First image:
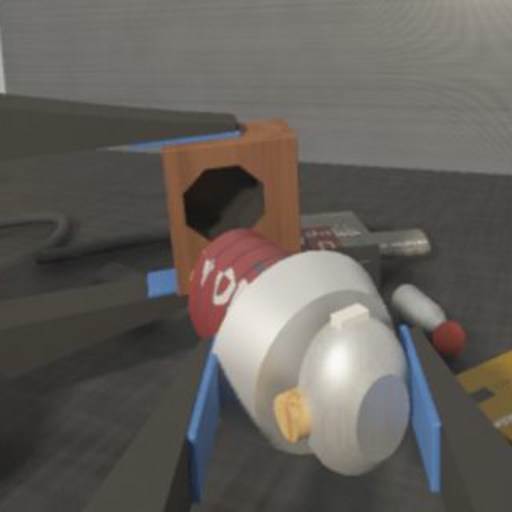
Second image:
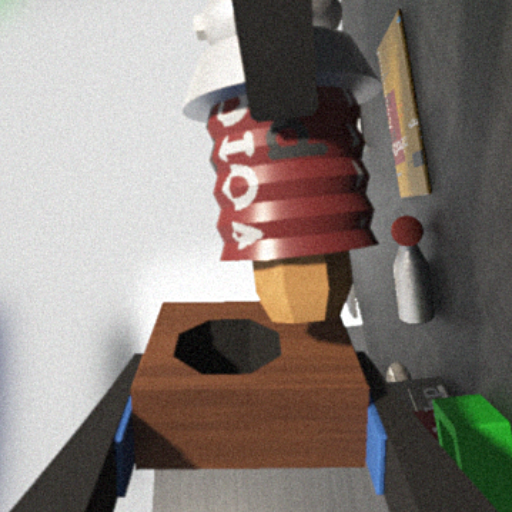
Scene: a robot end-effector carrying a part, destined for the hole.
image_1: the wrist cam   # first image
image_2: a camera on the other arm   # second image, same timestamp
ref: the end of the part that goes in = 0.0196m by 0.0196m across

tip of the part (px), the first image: (217, 273)
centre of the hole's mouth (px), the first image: (224, 204)
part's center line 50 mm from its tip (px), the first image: (317, 360)
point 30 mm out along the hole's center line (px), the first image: (241, 256)
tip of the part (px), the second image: (305, 315)
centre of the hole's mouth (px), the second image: (228, 344)
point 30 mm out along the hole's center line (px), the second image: (225, 209)
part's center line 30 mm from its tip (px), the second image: (288, 170)
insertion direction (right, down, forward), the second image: [0.01, 0.98, 0.21]
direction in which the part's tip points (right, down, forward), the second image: [0.11, 0.99, -0.10]
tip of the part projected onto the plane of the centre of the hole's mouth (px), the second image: (305, 353)
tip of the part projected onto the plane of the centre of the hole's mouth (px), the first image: (214, 257)
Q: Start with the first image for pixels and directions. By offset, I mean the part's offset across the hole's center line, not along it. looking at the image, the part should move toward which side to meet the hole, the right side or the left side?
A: the right side
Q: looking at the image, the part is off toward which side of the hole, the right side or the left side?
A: the left side
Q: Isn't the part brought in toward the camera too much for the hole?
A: No
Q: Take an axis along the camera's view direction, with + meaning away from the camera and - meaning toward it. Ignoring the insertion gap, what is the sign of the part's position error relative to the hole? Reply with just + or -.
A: +
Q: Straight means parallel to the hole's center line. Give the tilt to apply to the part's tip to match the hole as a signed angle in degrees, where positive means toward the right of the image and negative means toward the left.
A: +18°
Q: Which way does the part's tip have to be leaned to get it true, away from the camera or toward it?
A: Toward
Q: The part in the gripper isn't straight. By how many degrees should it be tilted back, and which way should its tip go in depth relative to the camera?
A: 3°, tip toward the camera
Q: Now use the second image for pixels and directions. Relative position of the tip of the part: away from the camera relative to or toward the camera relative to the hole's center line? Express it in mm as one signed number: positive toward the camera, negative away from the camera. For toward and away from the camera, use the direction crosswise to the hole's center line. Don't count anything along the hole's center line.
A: +3.6
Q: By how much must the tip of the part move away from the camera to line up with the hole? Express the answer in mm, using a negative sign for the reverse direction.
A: +3.6
